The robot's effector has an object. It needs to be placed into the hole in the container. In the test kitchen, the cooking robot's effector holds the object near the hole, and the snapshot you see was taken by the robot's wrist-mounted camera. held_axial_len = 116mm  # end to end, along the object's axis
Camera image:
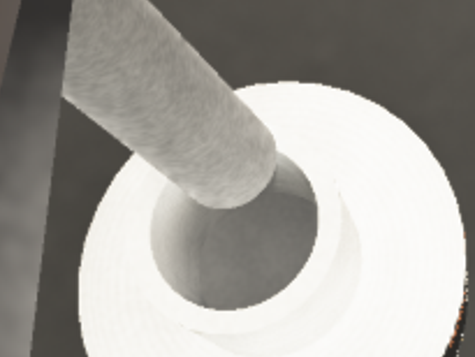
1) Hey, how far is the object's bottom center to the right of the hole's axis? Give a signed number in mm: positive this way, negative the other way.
0
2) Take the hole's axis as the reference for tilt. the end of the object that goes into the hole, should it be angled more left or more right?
left
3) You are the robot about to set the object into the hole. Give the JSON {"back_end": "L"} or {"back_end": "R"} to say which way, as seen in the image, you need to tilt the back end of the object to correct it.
{"back_end": "R"}
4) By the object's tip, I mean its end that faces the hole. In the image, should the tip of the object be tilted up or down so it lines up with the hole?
up
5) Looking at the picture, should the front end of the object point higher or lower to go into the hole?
higher
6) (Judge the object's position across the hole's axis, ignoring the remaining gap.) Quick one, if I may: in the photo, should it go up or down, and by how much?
Down, 5 mm
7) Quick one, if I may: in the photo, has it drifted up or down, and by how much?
Up, 5 mm
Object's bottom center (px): (228, 160)
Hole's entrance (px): (234, 224)
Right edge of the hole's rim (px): (318, 226)
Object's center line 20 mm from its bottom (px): (162, 99)
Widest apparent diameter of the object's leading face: 103 px
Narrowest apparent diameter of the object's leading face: 89 px
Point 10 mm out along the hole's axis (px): (219, 208)
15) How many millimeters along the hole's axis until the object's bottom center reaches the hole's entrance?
Can't tell exactly from nearly end-on: roughly 0 to 19 mm. A side view would settle it.
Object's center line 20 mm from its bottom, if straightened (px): (194, 115)
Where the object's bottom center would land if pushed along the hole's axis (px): (242, 178)
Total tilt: 9°
